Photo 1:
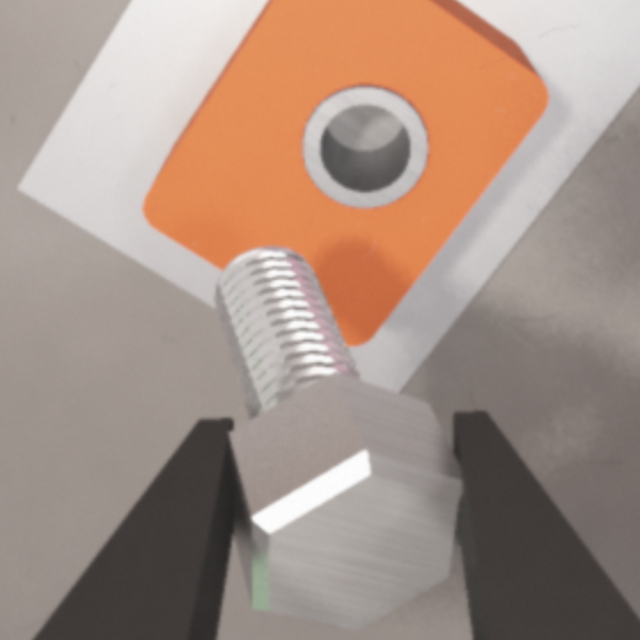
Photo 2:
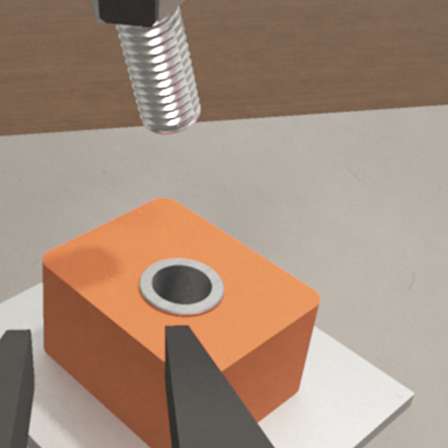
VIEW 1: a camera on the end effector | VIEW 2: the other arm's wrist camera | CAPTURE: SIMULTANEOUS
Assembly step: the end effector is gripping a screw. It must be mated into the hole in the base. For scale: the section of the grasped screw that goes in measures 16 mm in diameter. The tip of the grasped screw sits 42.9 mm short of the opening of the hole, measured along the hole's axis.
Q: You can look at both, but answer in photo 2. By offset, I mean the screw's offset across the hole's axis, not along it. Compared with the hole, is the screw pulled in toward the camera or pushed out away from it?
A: Pushed out
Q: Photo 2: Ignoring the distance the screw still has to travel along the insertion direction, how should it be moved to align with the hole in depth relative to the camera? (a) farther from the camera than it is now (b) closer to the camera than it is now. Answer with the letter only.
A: b
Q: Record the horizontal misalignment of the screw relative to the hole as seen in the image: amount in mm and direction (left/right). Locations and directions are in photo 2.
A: 7.2 mm left
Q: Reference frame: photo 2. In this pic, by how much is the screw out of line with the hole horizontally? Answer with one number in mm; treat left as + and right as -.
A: +7.2 mm
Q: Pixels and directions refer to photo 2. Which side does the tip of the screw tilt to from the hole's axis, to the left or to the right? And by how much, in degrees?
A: 13 degrees right
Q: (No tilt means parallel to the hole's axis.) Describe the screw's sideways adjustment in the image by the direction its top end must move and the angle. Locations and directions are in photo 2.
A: Right, 13°
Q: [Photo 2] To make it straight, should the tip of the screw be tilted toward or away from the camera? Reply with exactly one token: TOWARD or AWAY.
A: TOWARD
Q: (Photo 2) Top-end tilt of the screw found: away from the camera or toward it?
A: The top end is tilted 14° toward the camera.
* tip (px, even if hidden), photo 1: (264, 287)
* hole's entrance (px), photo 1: (365, 149)
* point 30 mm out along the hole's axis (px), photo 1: (366, 201)
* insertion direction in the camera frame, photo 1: [-0.02, -0.36, 0.93]
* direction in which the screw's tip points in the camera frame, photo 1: [-0.28, -0.53, 0.80]
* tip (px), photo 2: (171, 115)
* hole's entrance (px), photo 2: (181, 284)
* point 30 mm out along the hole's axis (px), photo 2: (191, 194)
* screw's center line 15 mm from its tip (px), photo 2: (160, 71)
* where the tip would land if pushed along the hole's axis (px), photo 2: (159, 244)
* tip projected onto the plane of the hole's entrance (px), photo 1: (281, 197)
